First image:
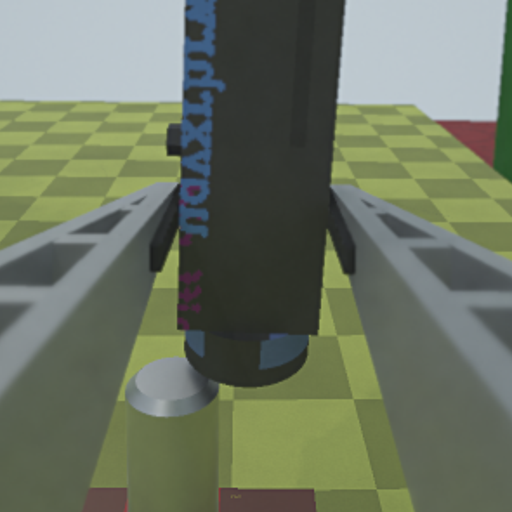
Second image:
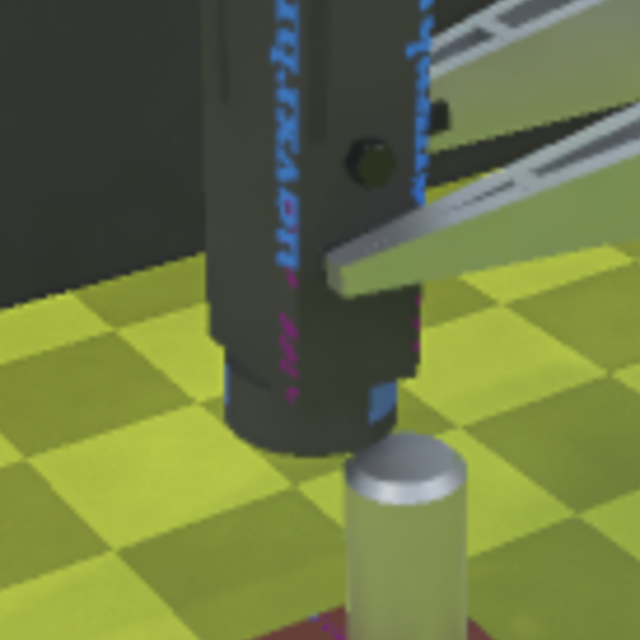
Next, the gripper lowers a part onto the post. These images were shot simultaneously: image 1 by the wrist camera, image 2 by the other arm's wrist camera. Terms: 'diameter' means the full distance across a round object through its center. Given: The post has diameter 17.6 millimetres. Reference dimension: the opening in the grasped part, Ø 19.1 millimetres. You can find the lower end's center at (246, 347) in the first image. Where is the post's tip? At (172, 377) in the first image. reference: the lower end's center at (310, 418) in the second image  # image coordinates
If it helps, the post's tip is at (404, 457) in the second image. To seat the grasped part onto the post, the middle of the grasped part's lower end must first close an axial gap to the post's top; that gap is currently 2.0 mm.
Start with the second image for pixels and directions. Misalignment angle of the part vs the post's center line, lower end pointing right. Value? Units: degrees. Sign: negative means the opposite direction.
-2.4

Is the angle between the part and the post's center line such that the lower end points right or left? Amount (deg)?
2.4 deg left

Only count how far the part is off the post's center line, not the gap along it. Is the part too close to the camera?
No.

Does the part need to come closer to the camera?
Yes.

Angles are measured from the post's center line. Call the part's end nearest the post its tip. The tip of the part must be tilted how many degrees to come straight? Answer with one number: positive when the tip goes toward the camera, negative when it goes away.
-3.7°

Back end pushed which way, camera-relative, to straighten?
Toward the camera.

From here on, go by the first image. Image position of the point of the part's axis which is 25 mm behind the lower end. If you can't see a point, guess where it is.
(252, 232)

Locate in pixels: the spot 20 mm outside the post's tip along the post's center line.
(171, 278)

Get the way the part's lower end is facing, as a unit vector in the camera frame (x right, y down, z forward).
[-0.05, 0.97, 0.25]

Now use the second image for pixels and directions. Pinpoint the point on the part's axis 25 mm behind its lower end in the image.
(312, 254)

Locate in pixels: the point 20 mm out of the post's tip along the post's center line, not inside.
(403, 331)

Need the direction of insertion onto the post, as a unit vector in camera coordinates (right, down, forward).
[0.01, 0.84, 0.55]

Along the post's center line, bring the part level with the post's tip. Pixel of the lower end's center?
(311, 430)

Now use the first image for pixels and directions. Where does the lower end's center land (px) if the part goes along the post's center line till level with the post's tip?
(246, 356)

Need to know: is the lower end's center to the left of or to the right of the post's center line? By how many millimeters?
14 mm right
